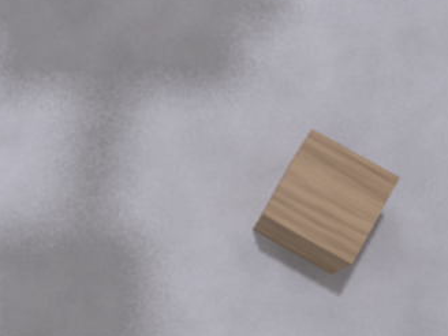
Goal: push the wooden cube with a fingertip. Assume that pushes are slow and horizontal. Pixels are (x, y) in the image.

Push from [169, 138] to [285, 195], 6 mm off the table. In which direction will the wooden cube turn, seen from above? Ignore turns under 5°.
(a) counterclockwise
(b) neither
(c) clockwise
b
